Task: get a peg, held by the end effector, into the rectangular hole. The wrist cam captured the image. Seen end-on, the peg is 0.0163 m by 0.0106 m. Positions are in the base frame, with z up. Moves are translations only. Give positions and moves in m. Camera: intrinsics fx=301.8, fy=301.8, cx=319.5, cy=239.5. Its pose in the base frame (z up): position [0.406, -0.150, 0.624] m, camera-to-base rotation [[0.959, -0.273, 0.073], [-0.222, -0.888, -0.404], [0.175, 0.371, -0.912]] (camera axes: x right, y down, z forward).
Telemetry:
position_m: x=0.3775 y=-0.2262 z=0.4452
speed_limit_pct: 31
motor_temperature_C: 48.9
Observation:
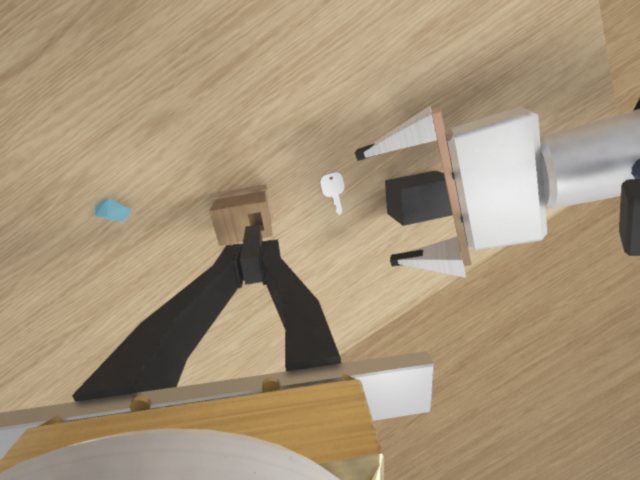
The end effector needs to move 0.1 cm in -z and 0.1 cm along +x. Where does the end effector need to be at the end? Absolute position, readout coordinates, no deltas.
x=0.3785 y=-0.2262 z=0.4442
